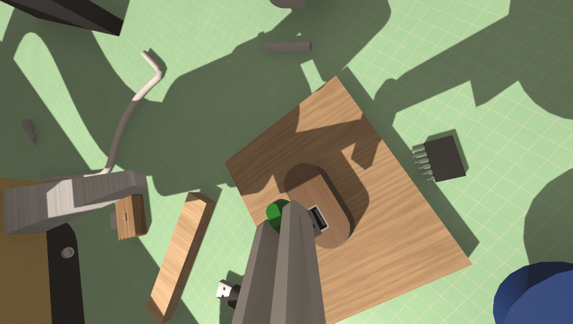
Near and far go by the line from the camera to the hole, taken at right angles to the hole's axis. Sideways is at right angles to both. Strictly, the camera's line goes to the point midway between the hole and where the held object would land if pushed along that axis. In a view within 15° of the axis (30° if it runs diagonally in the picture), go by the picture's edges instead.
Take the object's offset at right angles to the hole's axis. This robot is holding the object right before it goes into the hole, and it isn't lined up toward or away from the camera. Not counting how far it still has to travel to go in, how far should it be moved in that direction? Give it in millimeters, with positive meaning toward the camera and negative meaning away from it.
-3 mm
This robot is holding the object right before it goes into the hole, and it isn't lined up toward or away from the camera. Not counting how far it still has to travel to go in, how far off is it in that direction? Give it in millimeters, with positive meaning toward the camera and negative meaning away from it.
+3 mm
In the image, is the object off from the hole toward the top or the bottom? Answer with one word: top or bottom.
bottom
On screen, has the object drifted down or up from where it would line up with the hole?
Down
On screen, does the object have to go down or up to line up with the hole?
Up
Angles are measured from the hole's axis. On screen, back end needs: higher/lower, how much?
Lower, 16°
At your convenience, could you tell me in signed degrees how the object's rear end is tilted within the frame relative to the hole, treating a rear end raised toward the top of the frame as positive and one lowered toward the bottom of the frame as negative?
+16°
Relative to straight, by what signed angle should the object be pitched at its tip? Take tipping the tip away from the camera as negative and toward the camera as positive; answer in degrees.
-3°
